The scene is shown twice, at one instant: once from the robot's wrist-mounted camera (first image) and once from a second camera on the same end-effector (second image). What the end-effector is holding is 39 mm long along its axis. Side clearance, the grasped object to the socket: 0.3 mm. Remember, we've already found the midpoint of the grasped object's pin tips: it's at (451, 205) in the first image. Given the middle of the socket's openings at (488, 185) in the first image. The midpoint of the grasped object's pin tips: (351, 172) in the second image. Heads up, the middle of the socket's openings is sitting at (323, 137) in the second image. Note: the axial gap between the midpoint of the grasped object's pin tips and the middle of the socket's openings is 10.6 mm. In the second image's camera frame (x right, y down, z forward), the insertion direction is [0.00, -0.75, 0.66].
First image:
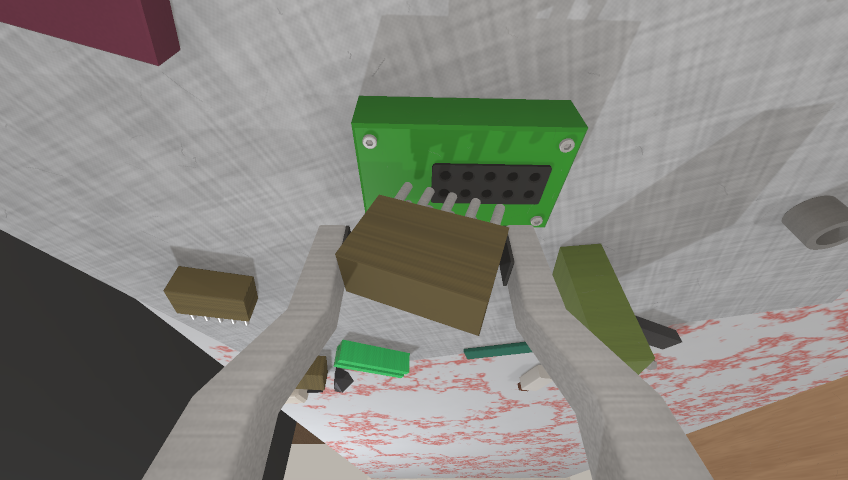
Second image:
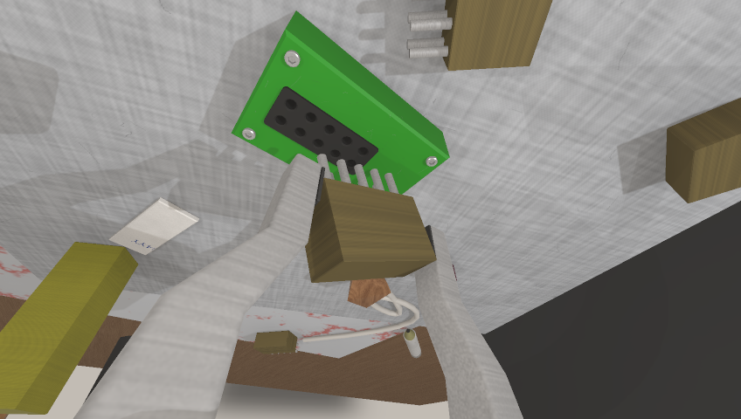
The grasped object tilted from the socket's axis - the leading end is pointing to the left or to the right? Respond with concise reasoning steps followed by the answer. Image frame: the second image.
Leading end at (351, 172)
30 mm back along its center line: (372, 244)
If it were straight, that would be at (347, 236)
The difference has a component of 27.3 px to the right
At about 3.05 px/mm, that's 27.3 / 3.05 = 9.0 mm
Its rear end leans asin(9.0 / 30) = 17° that way, so its leading end points to the left
Answer: left
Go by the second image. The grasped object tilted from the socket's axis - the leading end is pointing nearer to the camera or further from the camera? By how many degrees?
nearer, 11°
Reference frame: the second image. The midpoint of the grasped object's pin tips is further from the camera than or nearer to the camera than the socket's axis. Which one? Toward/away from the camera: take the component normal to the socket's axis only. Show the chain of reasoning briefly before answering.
The second image: leading end at (351, 172), socket at (323, 137)
The first image: leading end at (451, 205), socket at (488, 185)
Let g be the gap along the axis, d the offset away from the second image's camera, and s the offset to the right in the second image
s ≈ 12.3 mm
In the second image it looks 10.7 mm out along the axis: 0.58 g + 0.81 d - 0.08 s = 10.7
In the first image it looks 3.6 mm out along the axis: 0.65 g - 0.75 d + 0.14 s = 3.6
Solving: g = 10.7 mm, d = 6.8 mm
Answer: further
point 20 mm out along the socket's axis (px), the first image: (496, 225)
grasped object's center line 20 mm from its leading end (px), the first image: (432, 245)
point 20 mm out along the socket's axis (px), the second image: (317, 171)
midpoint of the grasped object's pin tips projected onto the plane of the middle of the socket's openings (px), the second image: (353, 155)
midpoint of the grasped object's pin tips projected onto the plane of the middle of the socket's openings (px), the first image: (450, 185)
